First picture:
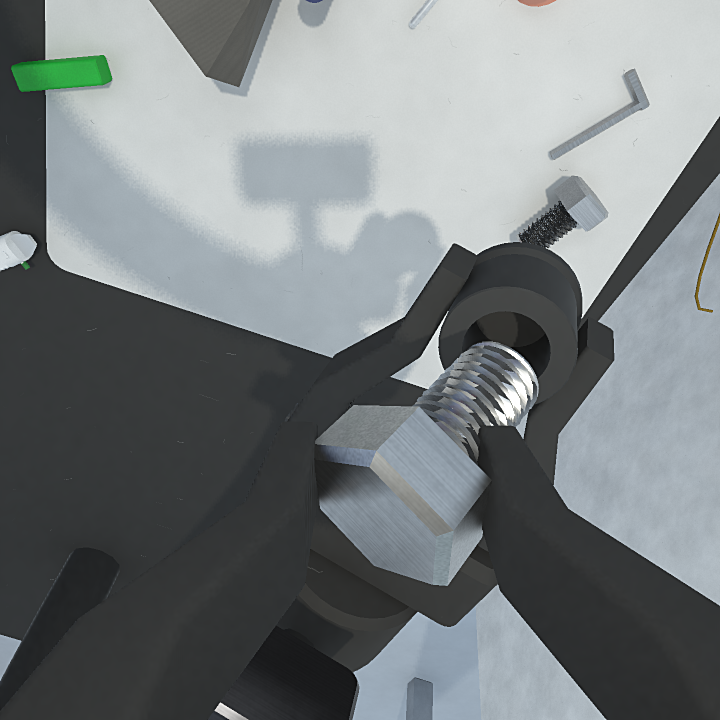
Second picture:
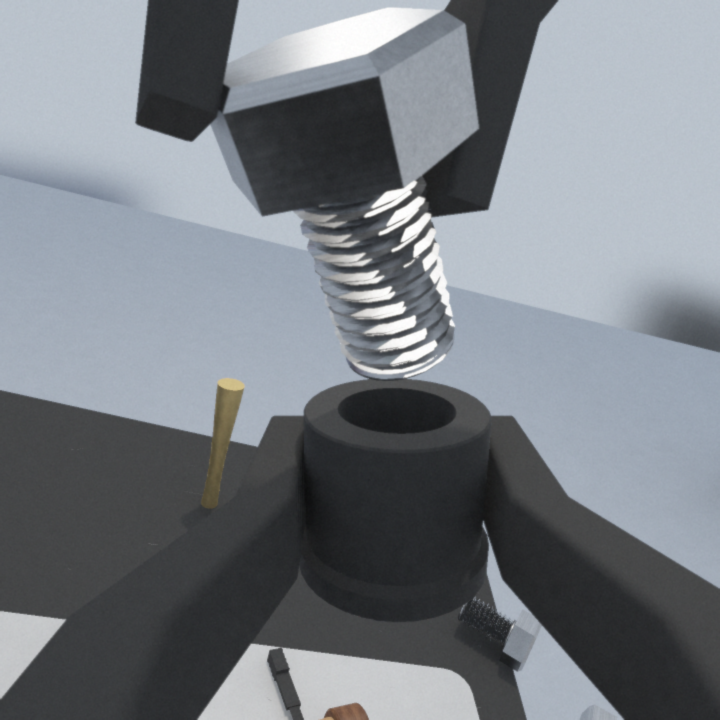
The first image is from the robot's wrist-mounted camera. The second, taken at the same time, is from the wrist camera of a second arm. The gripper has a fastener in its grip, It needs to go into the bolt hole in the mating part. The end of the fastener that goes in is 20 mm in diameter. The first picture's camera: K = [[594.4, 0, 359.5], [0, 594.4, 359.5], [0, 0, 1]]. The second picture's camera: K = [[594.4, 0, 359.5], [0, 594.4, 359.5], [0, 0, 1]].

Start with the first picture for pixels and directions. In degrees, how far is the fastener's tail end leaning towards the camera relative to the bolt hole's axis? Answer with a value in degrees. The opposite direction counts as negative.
-13

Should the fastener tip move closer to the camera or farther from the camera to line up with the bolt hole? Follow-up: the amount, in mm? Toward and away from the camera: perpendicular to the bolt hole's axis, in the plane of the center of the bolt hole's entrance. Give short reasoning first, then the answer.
The first picture: tip at (500, 375), bolt hole at (505, 351)
The second picture: tip at (399, 346), bolt hole at (396, 408)
Let g be the gap along the axis, d the offset away from the first picture's camera, and s the offset to the right in the first picture
s ≈ 0.1 mm
In the first picture it looks 5.7 mm out along the axis: 0.46 g + 0.89 d = 5.7
In the second picture it looks 10.8 mm out along the axis: 0.92 g - 0.35 d + 0.16 s = 10.8
Solving: g = 11.8 mm, d = 0.3 mm
So: Closer, 0.3 mm

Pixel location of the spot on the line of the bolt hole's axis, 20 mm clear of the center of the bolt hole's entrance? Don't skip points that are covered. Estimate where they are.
(497, 392)

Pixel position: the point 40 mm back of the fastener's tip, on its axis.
(399, 489)

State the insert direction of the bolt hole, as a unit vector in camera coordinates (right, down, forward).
[0.30, -0.46, 0.84]

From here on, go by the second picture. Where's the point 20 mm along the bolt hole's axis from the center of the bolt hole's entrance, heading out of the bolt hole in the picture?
(400, 299)

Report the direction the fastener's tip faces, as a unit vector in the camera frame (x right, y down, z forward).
[0.25, 0.77, 0.59]

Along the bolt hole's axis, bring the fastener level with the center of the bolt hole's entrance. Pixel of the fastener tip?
(397, 409)

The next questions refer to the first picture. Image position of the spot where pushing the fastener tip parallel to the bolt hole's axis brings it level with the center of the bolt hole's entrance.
(505, 352)

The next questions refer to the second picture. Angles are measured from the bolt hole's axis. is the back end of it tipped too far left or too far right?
left

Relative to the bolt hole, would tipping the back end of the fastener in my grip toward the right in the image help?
Yes
